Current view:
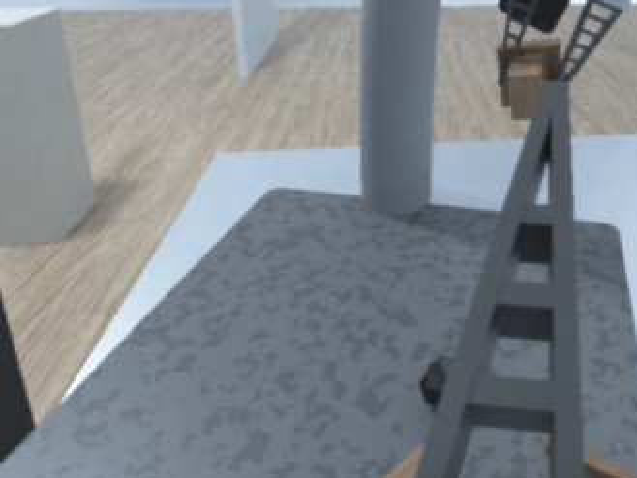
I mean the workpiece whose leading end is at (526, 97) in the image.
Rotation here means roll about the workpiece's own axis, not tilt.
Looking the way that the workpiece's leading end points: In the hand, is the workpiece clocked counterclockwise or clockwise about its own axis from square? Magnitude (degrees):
27.1° clockwise
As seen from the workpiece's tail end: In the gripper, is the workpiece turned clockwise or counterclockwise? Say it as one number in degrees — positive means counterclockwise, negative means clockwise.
-27.1
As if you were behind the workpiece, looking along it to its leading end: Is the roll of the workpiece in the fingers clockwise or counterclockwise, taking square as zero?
Clockwise
